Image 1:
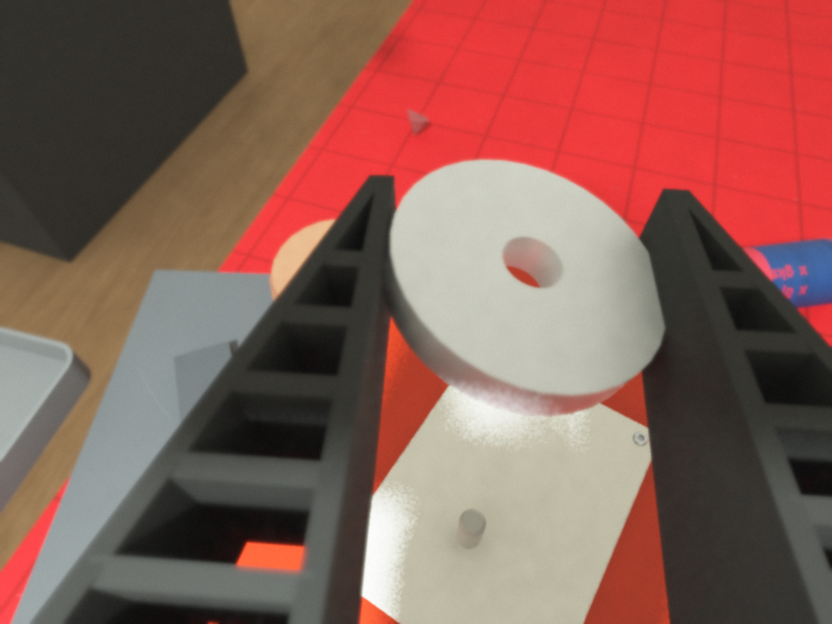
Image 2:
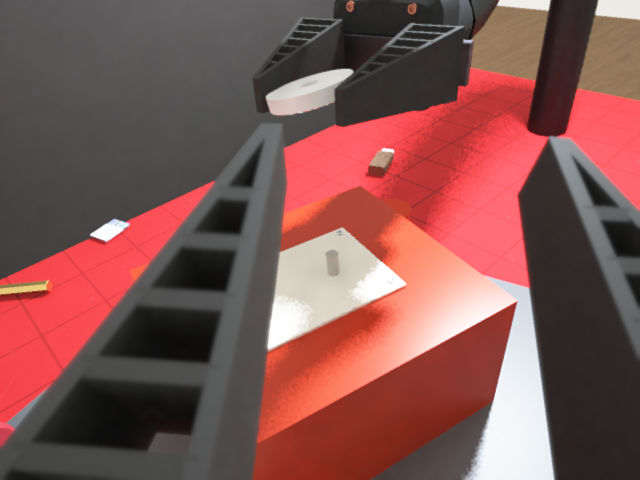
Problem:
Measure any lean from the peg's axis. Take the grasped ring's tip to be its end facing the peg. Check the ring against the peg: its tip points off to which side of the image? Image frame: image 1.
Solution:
Left
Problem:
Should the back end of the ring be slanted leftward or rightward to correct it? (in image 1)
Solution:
It should be slanted leftward.
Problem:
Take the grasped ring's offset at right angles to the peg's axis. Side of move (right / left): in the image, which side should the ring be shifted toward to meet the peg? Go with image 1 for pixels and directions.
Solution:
Right
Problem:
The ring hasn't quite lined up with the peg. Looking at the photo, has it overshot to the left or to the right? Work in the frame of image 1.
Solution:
It has overshot to the left.
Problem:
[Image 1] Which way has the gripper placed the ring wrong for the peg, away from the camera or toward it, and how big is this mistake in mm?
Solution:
Away from the camera, 7 mm.
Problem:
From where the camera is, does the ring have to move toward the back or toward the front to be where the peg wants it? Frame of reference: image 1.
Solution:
front
